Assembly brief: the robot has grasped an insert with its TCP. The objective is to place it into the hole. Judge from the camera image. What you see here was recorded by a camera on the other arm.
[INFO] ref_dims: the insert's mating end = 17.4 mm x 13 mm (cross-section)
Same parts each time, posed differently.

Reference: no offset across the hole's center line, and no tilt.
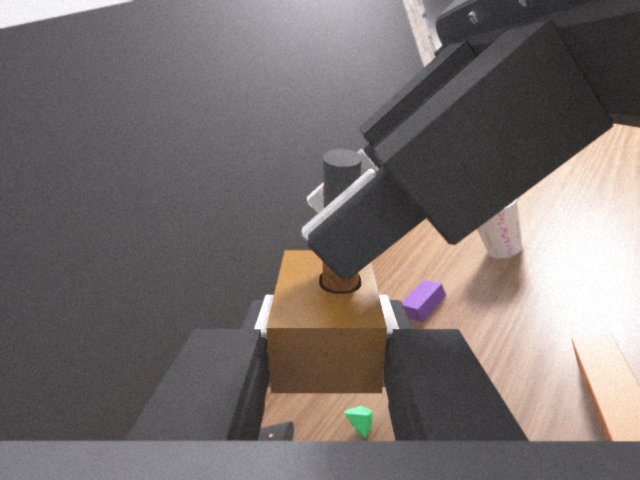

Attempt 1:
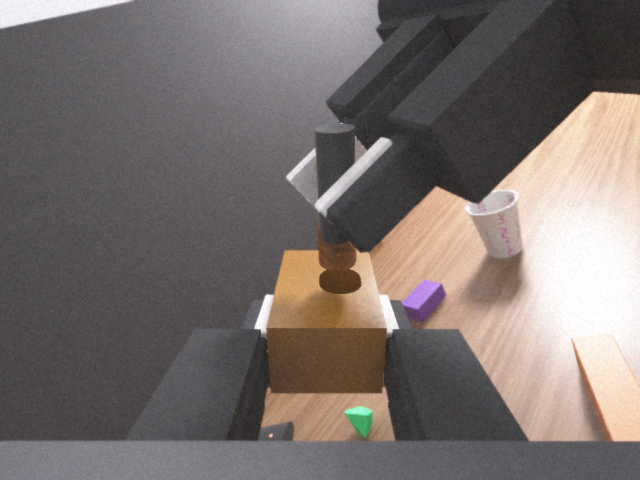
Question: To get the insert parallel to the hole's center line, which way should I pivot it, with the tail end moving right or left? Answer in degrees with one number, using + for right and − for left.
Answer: 2
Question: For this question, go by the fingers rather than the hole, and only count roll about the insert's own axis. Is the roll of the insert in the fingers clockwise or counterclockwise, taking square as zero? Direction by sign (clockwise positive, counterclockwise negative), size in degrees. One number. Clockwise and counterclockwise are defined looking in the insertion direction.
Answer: 25
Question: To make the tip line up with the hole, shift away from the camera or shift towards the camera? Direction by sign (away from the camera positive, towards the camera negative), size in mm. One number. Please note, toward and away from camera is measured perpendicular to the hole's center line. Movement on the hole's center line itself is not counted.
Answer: 3
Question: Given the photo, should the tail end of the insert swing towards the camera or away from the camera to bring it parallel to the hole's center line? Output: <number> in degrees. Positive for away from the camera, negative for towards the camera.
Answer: -1
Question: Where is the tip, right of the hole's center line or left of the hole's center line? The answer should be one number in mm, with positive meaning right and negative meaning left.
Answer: -1
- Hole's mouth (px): [340, 280]
